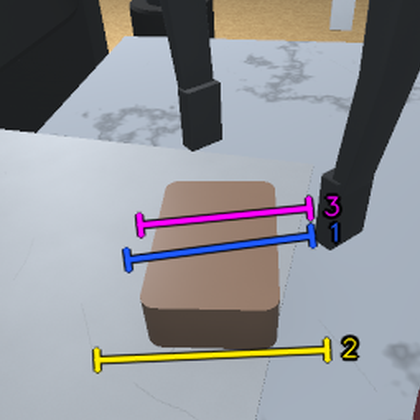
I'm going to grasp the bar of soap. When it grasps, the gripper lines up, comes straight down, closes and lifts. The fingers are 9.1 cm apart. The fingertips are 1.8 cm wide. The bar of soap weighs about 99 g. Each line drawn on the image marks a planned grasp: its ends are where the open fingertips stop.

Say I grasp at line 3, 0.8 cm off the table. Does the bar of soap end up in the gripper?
Yes.
